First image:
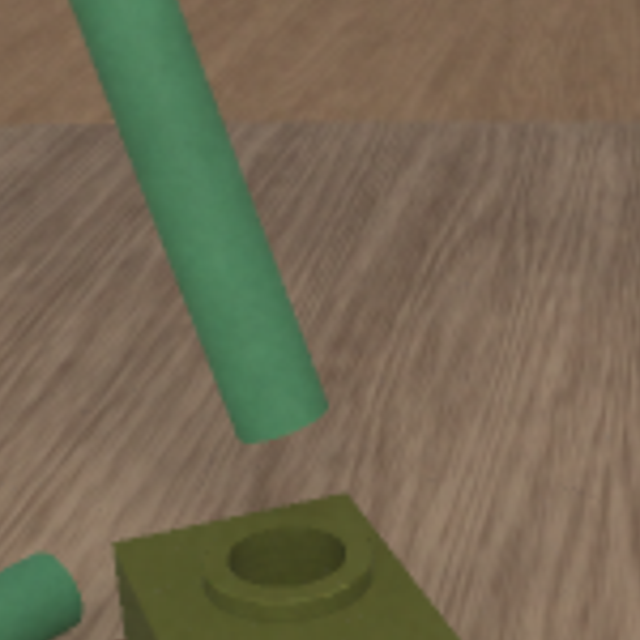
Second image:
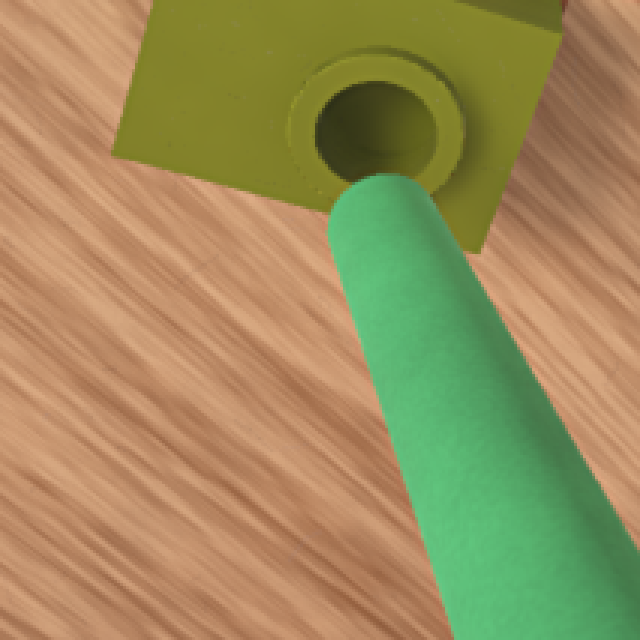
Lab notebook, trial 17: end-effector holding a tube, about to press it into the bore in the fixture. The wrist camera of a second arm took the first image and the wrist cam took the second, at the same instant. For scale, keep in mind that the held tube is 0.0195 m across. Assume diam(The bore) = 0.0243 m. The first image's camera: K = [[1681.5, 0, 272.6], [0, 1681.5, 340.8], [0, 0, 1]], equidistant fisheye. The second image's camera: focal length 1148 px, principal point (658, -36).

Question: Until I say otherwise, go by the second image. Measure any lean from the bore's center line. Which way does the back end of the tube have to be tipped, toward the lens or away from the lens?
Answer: Away from the lens
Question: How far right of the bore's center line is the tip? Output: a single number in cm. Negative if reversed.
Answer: +0.55
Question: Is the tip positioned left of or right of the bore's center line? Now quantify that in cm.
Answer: right, 0.55 cm
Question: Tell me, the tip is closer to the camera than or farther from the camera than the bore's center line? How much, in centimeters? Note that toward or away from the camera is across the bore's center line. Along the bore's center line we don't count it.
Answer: farther, 0.34 cm
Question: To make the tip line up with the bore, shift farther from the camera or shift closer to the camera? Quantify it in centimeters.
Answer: closer, 0.34 cm
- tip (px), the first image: (283, 421)
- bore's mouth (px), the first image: (286, 556)
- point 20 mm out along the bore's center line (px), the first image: (279, 469)
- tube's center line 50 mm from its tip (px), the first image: (194, 189)
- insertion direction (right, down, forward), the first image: [0.07, 0.92, 0.40]
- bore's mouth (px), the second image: (376, 136)
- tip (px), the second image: (382, 225)
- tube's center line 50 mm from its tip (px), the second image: (440, 354)
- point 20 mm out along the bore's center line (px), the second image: (362, 183)
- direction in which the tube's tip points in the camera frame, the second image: [-0.38, -0.16, 0.91]
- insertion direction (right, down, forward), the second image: [-0.10, -0.30, 0.95]
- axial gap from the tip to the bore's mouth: 2.75 cm
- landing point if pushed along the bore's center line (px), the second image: (399, 157)
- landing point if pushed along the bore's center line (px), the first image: (292, 540)
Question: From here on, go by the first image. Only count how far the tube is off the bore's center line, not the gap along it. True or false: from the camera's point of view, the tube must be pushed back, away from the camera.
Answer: False
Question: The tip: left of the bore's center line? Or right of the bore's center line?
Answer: right
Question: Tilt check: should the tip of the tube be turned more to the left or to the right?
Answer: left
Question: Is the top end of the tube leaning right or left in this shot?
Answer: Left.
